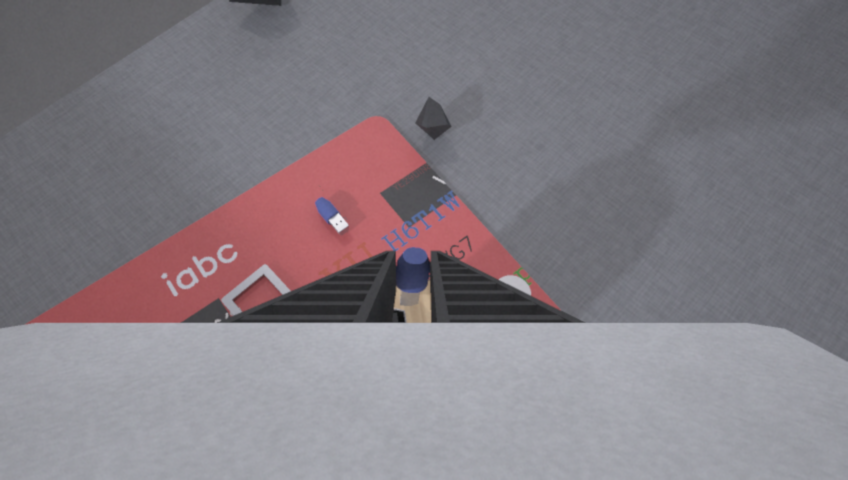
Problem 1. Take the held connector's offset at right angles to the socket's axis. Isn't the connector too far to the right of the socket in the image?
Yes

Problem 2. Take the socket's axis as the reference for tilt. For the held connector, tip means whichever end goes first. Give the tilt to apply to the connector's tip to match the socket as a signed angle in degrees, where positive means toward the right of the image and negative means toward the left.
+6.6°

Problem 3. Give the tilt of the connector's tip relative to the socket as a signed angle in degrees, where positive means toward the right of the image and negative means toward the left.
-6.6°

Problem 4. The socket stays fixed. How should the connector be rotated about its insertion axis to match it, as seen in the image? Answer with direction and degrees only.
counterclockwise 9.9 degrees

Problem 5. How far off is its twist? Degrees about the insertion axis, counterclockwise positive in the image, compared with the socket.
-9.9

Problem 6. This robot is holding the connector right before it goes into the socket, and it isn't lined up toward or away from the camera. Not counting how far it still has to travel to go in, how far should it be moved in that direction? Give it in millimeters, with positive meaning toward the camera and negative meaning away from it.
+7.3 mm

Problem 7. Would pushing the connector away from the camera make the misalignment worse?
Yes

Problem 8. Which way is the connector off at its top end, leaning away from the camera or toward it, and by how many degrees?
Away from the camera, 11.5°

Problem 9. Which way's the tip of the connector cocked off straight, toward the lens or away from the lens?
Toward
